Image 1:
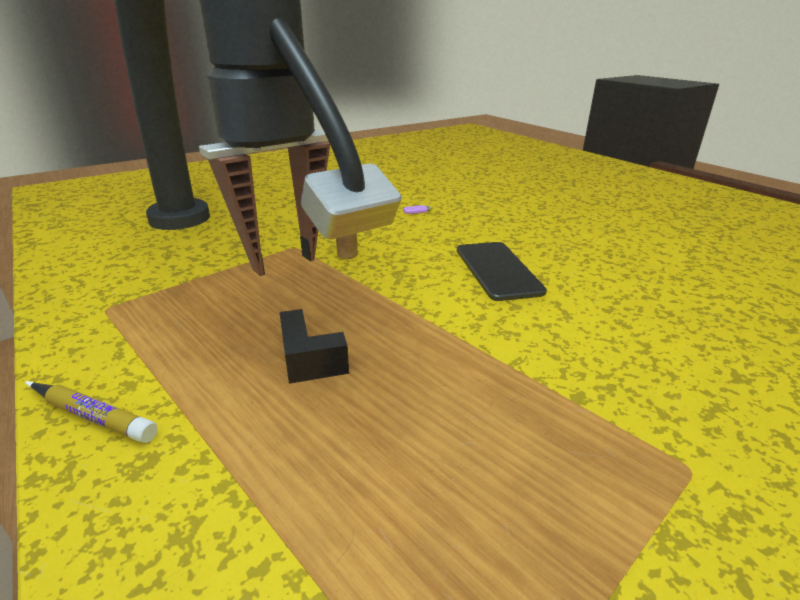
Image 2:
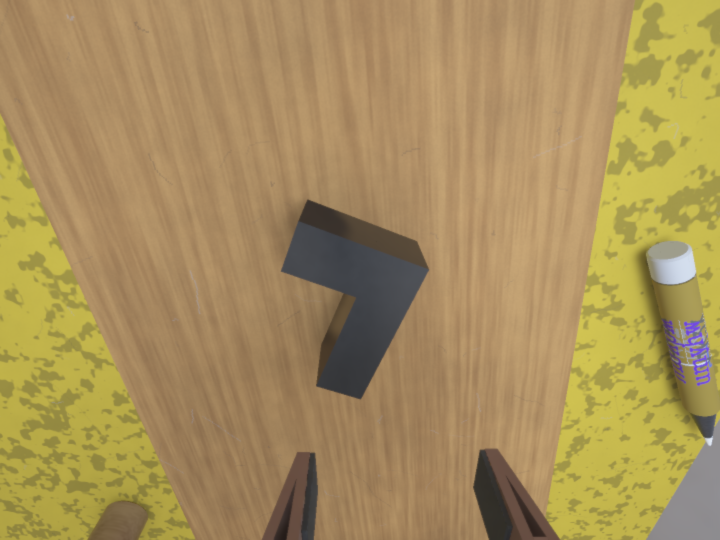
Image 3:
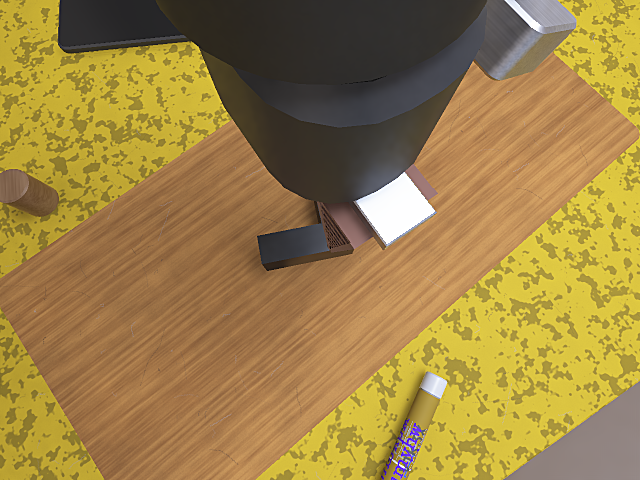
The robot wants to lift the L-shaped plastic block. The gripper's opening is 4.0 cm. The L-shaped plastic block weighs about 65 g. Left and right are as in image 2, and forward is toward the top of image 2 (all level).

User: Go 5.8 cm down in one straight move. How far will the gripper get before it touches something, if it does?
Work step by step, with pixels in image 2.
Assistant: Path of the gripper's tip: (396, 469) to (381, 335)
Height above the table: 10.2 cm to 4.4 cm
Nothing is in the way.
Answer: All the way
